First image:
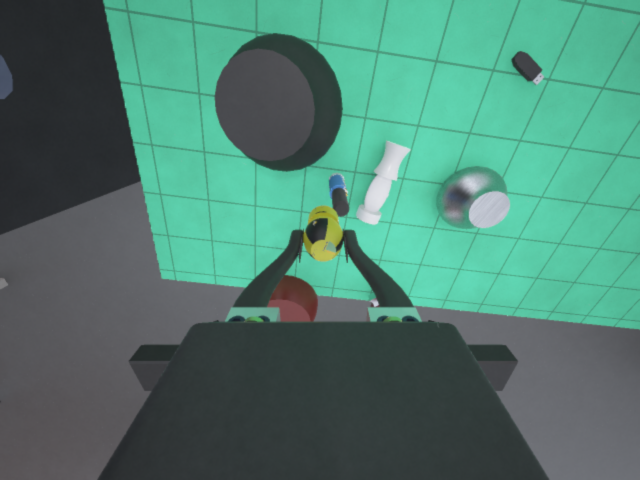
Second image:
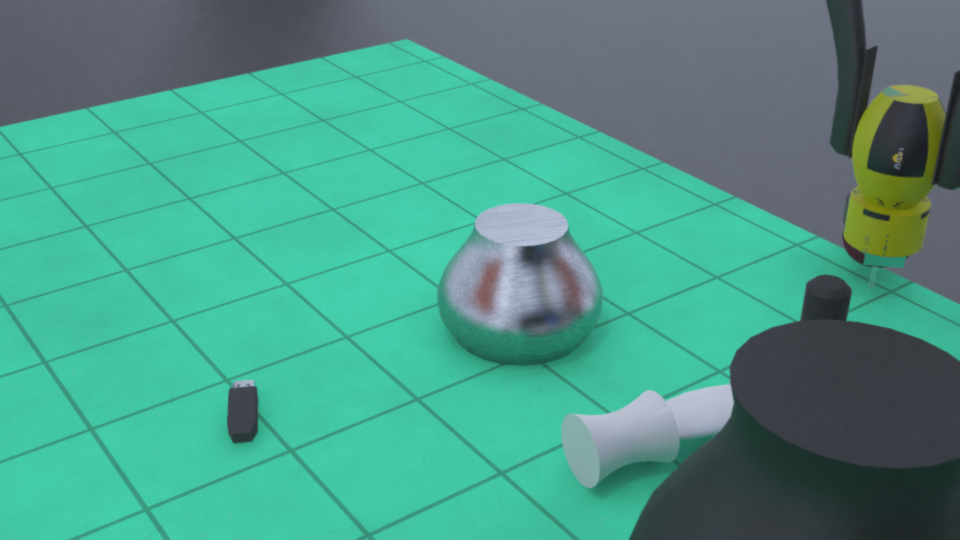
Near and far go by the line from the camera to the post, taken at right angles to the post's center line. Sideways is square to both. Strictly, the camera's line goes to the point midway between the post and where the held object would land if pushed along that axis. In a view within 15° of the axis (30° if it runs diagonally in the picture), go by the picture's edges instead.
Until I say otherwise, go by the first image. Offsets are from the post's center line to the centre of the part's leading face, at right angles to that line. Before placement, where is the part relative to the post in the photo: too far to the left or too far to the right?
It's too far to the left.

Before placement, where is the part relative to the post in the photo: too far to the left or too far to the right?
It's too far to the left.

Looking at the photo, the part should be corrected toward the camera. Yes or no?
No
